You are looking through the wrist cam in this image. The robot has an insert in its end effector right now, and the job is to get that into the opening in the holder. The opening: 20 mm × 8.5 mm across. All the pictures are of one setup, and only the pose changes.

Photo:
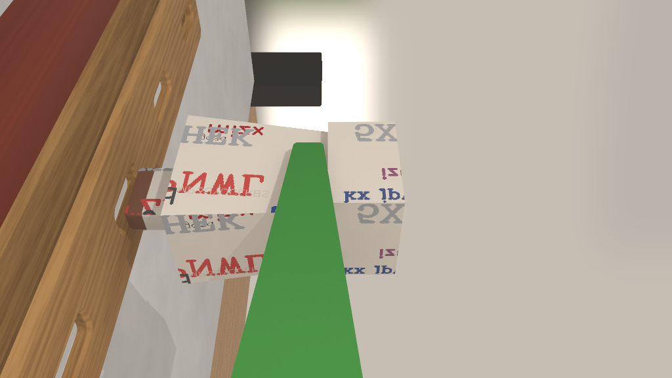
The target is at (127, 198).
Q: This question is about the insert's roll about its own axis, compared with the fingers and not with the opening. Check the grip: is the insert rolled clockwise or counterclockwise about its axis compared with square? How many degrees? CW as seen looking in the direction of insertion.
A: 0.0°
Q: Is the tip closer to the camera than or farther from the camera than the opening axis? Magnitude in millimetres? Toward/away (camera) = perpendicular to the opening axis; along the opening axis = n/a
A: 0 mm
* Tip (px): (135, 198)
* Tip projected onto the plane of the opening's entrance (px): (127, 198)
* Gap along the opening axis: 2 mm

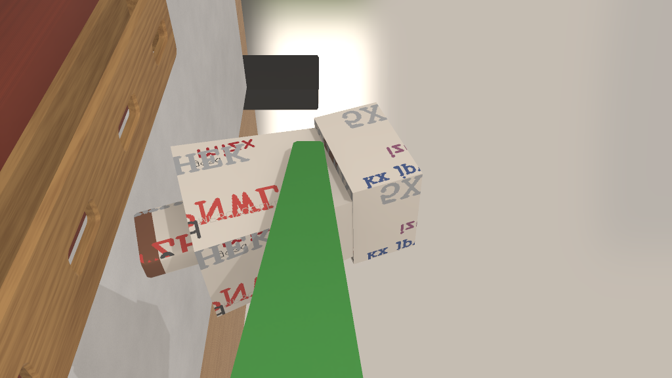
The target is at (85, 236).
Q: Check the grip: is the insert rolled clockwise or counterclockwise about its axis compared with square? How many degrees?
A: Counterclockwise, 0.1°
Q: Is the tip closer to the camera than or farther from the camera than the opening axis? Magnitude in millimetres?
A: Closer, 2 mm
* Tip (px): (140, 245)
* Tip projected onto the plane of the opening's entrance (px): (82, 245)
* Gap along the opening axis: 16 mm

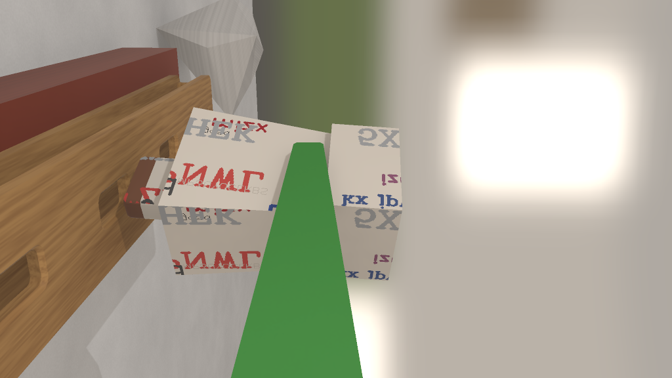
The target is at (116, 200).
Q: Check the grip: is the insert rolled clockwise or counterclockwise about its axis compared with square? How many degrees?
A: 0.0°
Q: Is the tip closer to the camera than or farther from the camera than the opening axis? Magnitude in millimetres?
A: Farther, 6 mm
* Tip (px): (135, 186)
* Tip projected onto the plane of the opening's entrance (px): (125, 186)
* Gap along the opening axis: 3 mm

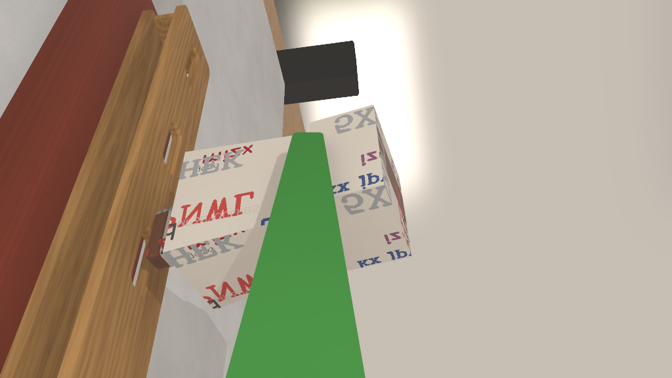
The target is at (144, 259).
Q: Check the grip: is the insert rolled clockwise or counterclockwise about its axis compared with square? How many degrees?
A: Clockwise, 0.3°
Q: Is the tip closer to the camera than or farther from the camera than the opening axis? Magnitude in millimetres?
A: Farther, 4 mm
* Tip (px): (157, 240)
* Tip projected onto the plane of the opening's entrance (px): (148, 240)
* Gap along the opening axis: 3 mm

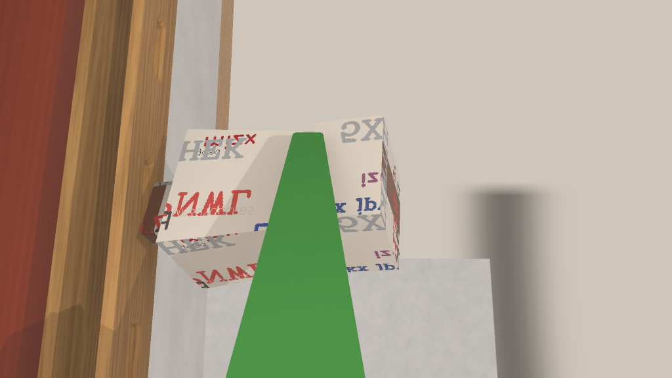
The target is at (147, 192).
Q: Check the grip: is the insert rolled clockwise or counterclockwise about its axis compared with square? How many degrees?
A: Counterclockwise, 10.1°
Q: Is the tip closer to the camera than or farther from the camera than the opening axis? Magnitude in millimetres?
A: 0 mm
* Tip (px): (153, 212)
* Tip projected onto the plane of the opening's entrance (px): (147, 212)
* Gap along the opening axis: 2 mm

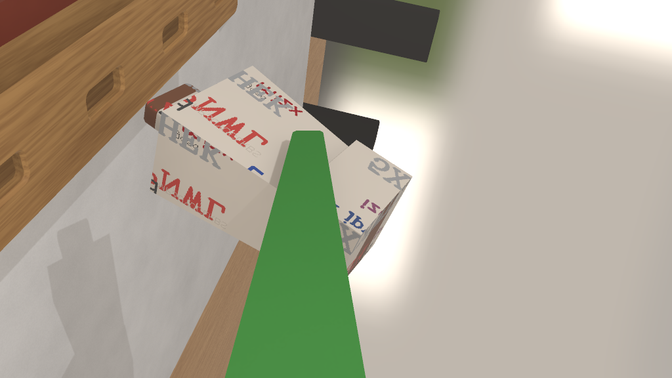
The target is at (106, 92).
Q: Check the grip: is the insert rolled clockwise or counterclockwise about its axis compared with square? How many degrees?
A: Clockwise, 12.4°
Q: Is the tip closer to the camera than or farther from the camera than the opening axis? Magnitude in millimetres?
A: Closer, 1 mm
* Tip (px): (166, 101)
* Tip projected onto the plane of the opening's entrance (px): (106, 86)
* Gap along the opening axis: 19 mm

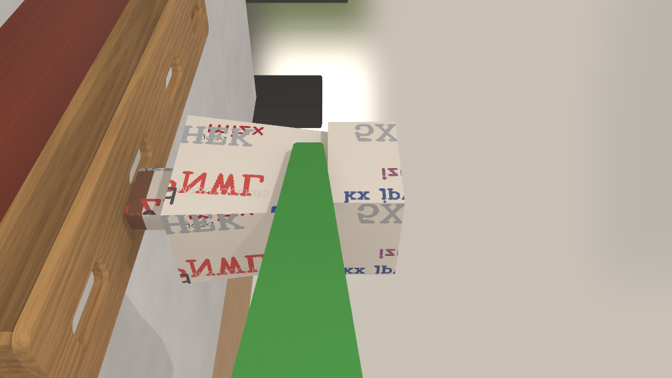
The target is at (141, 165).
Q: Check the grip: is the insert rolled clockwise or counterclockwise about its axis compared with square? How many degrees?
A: 0.0°
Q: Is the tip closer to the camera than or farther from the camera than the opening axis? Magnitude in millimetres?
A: Closer, 10 mm
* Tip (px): (135, 198)
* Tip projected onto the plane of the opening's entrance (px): (130, 198)
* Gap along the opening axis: 1 mm

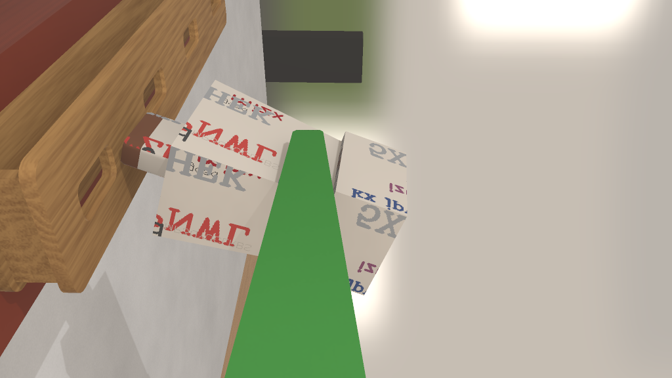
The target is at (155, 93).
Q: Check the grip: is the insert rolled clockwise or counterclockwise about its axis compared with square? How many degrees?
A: Clockwise, 12.3°
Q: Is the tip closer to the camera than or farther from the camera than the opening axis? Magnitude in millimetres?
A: Closer, 24 mm
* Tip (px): (134, 136)
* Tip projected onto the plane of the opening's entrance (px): (128, 136)
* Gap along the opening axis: 2 mm
